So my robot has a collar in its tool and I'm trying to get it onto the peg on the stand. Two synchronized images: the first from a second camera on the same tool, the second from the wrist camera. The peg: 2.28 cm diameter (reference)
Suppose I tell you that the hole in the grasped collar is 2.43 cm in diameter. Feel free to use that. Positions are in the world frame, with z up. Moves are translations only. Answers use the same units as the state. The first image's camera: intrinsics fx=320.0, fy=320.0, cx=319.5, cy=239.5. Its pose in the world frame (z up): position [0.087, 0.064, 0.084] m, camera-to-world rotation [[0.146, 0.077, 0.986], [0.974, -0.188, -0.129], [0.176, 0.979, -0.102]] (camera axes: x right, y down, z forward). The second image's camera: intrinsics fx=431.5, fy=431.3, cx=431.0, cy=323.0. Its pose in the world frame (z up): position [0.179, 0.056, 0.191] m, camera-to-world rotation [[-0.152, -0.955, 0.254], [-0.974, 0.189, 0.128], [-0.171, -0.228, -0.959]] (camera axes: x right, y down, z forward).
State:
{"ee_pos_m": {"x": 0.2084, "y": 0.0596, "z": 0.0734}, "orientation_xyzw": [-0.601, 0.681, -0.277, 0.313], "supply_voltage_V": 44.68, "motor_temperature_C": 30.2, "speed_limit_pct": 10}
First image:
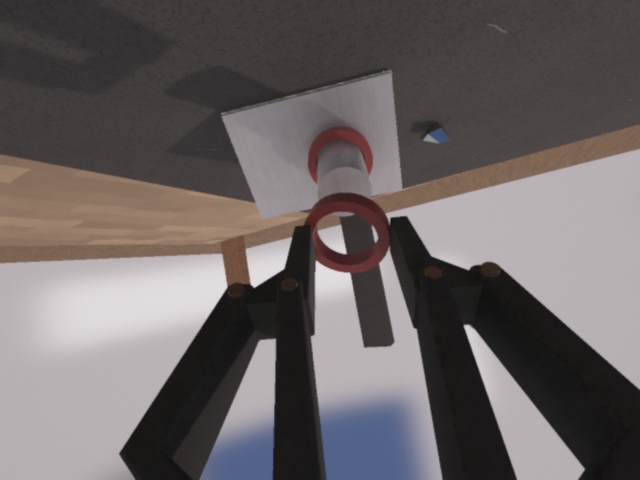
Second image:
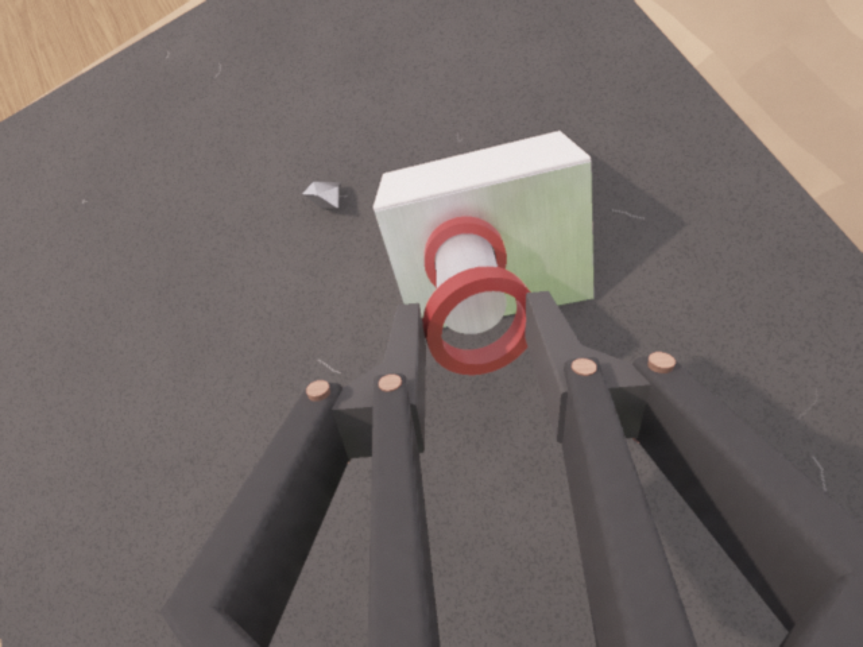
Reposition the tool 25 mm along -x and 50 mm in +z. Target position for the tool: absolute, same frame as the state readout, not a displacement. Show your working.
Now at {"x": 0.2084, "y": 0.0596, "z": 0.0734}
Move by {"x": -0.0250, "y": 0.0000, "z": 0.0500}
x: 0.2084 - 0.0250 = 0.1834
y: 0.0596 + 0.0000 = 0.0596
z: 0.0734 + 0.0500 = 0.1234
=> {"x": 0.1834, "y": 0.0596, "z": 0.1234}
